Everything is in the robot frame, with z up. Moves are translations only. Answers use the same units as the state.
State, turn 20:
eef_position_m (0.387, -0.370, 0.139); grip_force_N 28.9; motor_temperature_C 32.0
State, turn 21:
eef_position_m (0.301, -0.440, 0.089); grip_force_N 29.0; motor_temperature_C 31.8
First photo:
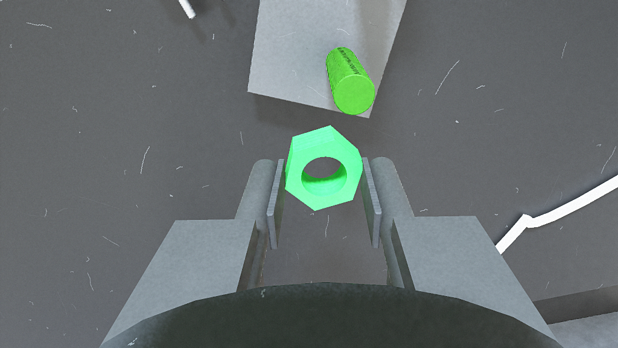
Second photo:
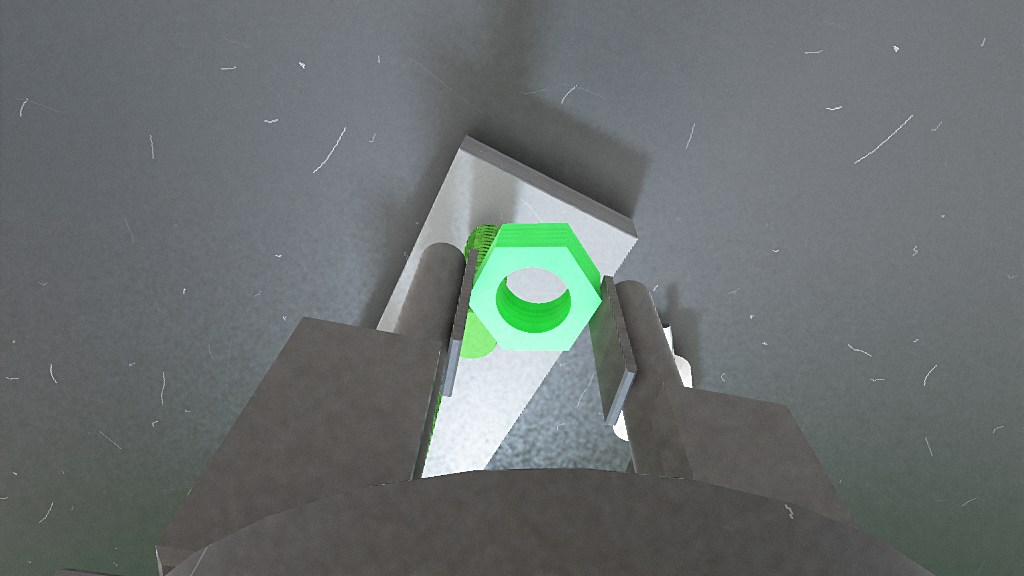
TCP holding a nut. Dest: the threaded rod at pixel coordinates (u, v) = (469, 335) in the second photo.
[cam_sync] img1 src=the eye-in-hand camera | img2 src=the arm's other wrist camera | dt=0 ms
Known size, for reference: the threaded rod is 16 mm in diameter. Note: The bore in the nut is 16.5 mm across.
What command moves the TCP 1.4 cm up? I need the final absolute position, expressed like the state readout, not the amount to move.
(0.301, -0.440, 0.103)

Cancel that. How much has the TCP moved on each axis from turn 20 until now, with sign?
(-0.086, -0.070, -0.050)

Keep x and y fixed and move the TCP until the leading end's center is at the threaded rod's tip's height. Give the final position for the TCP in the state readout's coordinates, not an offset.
(0.301, -0.440, 0.085)

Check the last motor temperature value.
31.8 C
